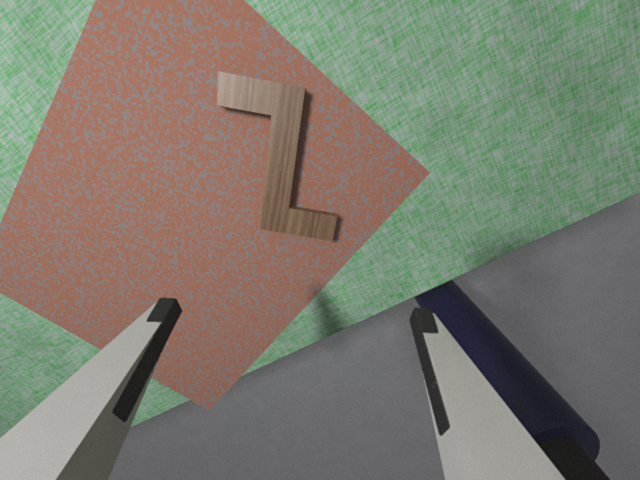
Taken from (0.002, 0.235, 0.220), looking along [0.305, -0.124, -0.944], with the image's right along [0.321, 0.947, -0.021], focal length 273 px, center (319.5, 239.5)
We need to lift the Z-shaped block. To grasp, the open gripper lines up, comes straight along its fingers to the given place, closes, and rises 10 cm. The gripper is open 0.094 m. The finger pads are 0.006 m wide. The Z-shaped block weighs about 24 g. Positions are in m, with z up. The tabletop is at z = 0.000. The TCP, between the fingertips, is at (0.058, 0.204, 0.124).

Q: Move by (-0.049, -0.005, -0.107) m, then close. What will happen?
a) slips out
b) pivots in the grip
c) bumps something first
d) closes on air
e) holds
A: d
